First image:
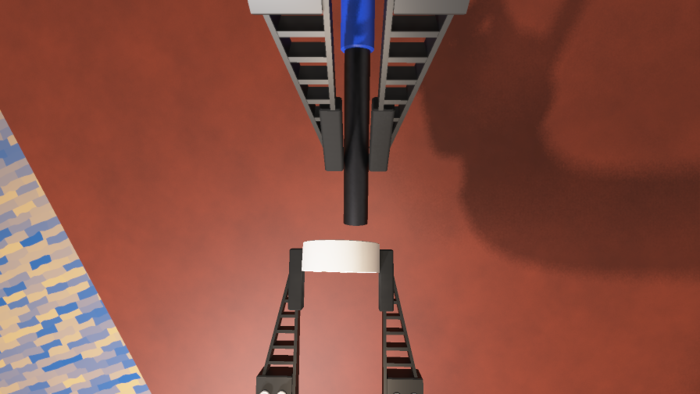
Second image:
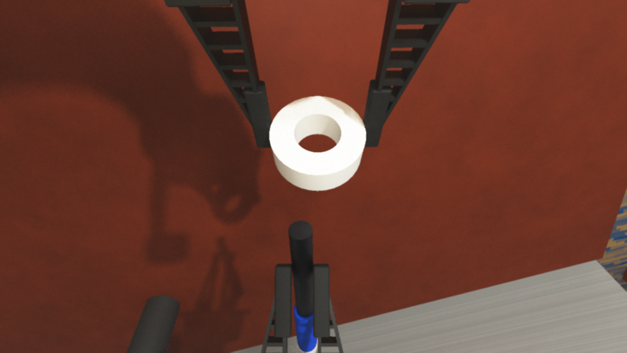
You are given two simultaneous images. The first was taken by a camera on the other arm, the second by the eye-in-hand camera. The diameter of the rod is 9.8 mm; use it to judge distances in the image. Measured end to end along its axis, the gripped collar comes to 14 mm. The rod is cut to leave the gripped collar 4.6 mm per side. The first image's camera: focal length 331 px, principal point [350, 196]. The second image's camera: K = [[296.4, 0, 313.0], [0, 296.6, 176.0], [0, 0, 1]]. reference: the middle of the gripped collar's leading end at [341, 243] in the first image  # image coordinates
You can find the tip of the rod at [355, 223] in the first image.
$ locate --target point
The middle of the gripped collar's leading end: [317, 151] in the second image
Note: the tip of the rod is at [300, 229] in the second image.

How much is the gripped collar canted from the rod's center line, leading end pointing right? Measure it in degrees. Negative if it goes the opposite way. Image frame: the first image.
1
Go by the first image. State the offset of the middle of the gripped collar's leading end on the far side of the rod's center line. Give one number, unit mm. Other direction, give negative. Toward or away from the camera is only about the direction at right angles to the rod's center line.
30
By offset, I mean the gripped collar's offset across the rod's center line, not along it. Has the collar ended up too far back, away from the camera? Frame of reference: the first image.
Yes
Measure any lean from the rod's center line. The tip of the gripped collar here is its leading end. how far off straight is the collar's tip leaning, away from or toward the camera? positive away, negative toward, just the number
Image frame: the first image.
+22°
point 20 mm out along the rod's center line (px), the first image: [355, 270]
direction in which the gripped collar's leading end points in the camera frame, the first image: [0.02, -0.97, 0.23]
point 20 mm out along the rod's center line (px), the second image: [298, 193]
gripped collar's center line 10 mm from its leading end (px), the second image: [317, 138]
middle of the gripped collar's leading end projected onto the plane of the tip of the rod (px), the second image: [317, 181]
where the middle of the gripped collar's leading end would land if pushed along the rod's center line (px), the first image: [341, 209]
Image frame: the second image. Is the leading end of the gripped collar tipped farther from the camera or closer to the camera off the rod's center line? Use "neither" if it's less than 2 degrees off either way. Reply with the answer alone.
farther
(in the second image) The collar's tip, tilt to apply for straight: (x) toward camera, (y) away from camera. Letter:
x
